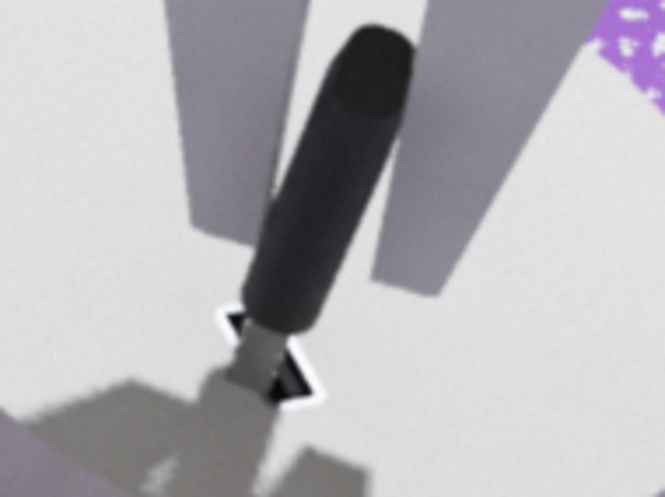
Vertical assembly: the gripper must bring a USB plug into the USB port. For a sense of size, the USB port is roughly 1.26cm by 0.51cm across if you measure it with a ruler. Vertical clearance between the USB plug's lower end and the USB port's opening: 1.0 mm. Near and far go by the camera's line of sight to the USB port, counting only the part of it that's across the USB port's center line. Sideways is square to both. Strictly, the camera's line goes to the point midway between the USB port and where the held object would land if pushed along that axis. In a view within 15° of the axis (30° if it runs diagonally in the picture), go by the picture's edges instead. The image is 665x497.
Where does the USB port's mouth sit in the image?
[269, 354]

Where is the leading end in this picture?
[260, 344]

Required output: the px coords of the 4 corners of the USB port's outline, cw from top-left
[221, 313], [266, 305], [318, 397], [272, 405]

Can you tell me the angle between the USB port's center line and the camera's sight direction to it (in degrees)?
43.6 deg

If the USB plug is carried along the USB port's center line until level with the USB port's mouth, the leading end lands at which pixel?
[258, 351]

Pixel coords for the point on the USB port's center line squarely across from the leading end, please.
[271, 348]

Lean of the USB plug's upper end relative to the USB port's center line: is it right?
yes

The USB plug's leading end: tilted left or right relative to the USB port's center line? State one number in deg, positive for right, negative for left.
-4.3

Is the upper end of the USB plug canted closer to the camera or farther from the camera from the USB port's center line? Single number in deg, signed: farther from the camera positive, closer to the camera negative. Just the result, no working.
-6.9

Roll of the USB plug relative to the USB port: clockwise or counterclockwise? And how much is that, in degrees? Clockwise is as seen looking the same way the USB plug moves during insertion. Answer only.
clockwise, 38.5 deg

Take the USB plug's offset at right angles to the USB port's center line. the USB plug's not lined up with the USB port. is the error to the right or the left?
to the left
